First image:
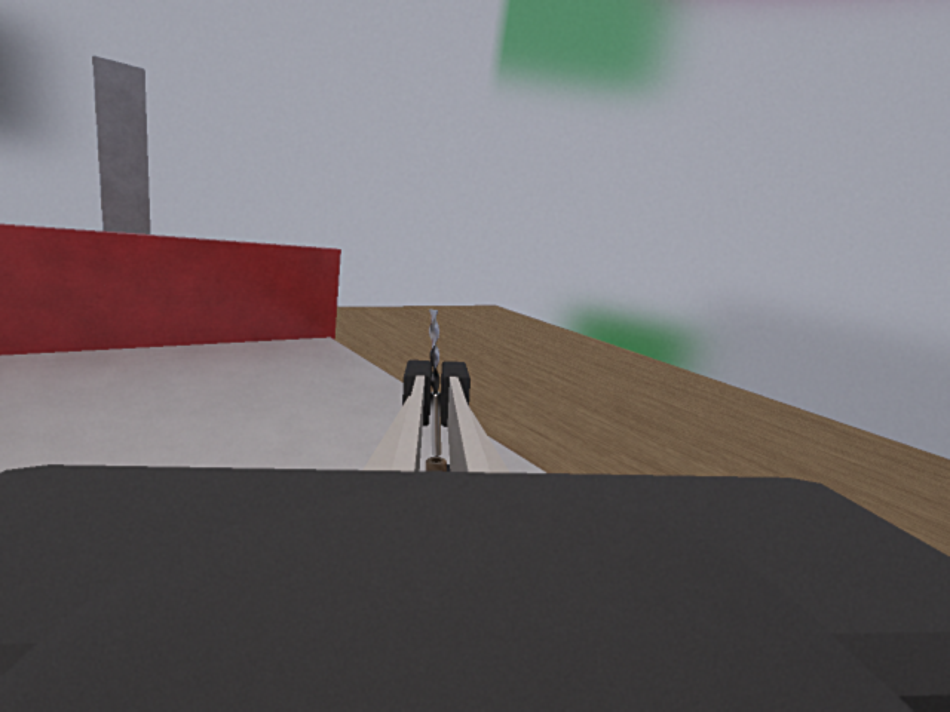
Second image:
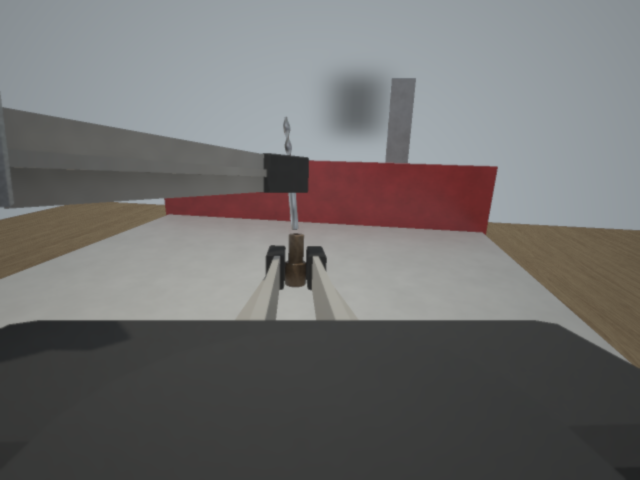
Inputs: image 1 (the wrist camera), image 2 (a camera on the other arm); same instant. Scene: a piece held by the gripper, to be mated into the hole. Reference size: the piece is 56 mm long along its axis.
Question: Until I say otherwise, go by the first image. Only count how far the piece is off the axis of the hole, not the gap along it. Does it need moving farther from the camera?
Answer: Yes.
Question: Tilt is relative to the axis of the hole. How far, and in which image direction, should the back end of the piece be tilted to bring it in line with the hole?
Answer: 3° to the right
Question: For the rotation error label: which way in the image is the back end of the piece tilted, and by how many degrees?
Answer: Left, 3°
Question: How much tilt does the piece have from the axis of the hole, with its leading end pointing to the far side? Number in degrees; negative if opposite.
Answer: 5
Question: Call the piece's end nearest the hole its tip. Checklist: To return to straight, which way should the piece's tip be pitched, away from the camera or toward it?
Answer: The tip should be pitched 5° toward the camera.
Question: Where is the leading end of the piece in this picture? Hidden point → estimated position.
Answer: (436, 455)
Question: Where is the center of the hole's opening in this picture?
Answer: (436, 460)
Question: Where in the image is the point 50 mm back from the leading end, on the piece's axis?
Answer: (434, 327)
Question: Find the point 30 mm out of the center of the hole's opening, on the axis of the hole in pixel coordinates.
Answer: (439, 385)
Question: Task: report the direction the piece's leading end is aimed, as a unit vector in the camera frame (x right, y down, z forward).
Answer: [0.00, 0.96, 0.27]
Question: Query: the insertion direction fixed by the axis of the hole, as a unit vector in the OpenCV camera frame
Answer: [-0.05, 0.98, 0.18]
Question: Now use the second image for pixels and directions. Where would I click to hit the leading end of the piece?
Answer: (295, 229)
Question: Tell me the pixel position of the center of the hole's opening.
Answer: (296, 234)
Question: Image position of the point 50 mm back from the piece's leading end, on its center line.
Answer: (286, 130)
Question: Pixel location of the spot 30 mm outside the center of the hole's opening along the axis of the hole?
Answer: (297, 176)
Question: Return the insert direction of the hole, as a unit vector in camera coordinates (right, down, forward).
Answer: [-0.04, 0.98, 0.17]
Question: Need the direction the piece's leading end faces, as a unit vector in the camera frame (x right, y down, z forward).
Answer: [0.07, 0.98, 0.19]
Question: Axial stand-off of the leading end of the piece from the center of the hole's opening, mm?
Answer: 2.6 mm
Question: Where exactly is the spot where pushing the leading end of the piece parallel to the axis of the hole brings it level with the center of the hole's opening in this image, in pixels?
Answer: (294, 234)
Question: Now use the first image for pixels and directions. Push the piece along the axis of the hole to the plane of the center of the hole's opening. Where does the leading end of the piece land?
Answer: (436, 461)
